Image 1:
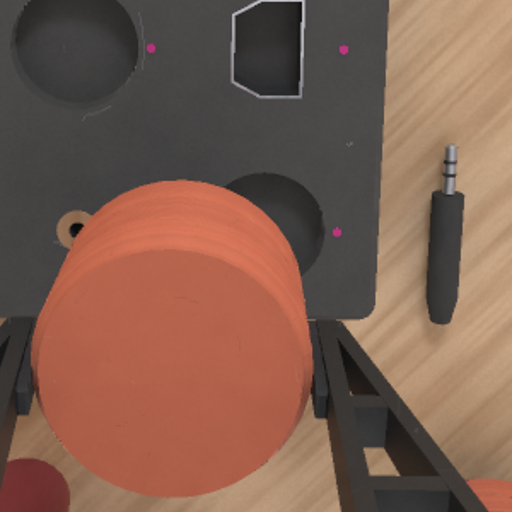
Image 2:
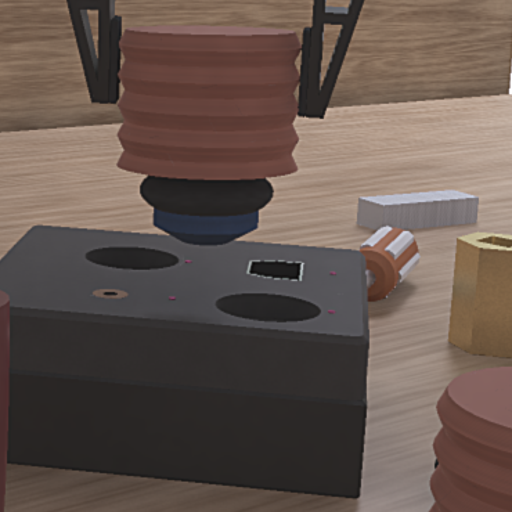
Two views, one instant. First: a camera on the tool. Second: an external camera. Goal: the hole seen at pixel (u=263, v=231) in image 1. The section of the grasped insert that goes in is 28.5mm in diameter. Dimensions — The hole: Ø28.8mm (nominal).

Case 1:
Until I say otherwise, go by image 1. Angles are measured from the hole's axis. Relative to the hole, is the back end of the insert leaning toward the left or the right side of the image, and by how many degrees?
Toward the left side, 2 degrees
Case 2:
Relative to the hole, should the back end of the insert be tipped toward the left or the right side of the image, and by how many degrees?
Toward the right side, 2 degrees
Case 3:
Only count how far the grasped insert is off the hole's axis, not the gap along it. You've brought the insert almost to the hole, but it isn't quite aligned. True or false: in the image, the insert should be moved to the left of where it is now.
False
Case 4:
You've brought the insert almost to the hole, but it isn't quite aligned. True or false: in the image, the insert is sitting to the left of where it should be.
True
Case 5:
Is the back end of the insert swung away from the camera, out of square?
No
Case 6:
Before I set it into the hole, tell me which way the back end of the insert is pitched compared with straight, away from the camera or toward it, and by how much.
Toward the camera by 2°
